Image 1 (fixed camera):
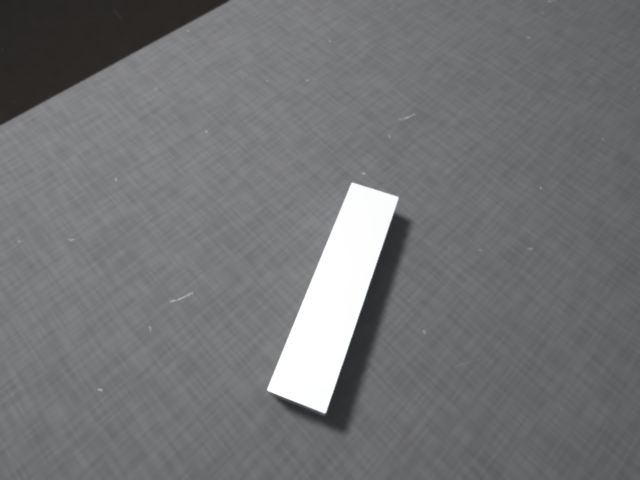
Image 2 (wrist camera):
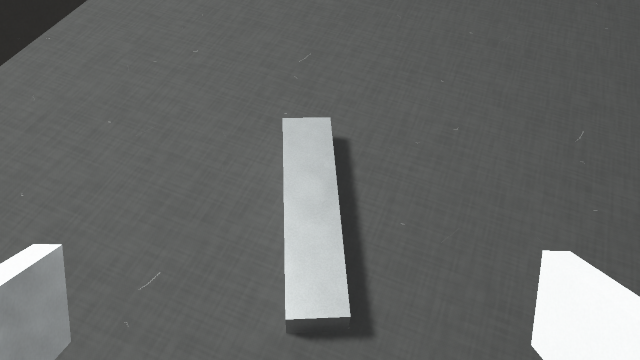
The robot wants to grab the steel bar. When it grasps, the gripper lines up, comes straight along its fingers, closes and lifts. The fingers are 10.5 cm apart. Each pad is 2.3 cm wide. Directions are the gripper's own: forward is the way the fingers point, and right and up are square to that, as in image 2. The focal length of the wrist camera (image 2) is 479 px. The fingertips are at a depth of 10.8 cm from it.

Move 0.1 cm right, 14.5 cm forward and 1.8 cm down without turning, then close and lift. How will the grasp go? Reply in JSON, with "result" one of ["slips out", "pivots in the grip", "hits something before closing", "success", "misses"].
{"result": "success"}

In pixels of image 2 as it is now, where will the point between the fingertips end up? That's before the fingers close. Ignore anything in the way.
(307, 205)

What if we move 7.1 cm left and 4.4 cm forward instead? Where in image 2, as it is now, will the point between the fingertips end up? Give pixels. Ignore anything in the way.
(75, 230)

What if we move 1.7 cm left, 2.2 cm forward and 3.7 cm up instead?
(239, 120)

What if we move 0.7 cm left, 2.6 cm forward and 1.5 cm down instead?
(281, 303)
